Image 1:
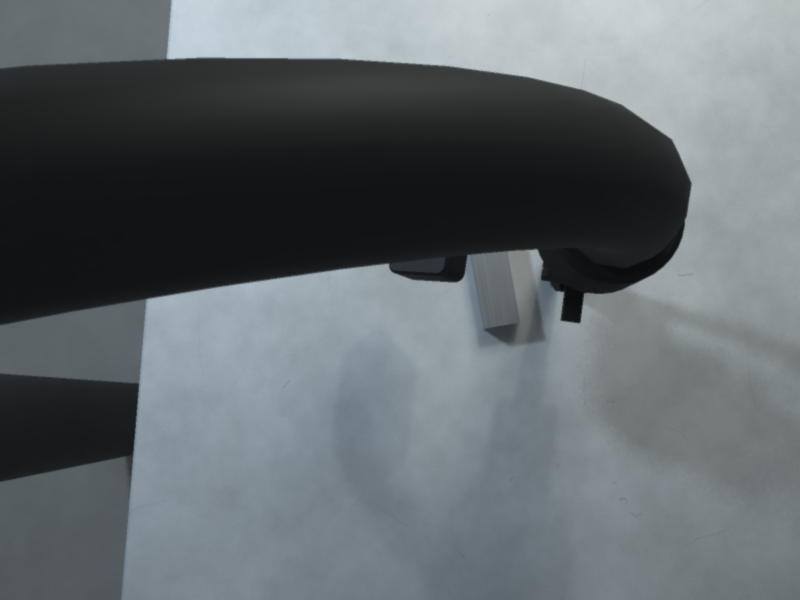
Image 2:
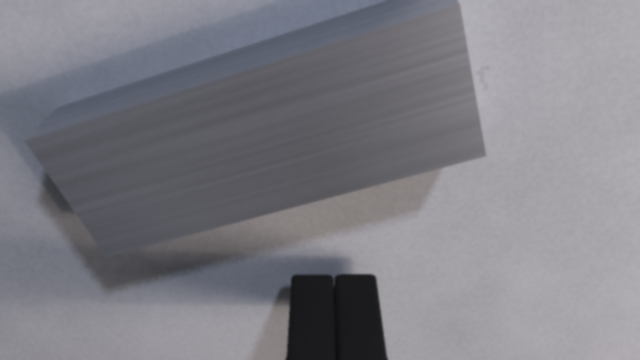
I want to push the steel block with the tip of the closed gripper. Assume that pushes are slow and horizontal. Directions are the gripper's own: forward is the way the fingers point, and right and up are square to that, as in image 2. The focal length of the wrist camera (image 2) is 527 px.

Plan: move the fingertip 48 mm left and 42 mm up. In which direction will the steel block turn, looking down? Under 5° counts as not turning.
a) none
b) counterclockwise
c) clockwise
c

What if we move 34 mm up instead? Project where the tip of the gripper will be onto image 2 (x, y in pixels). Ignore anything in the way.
[336, 145]
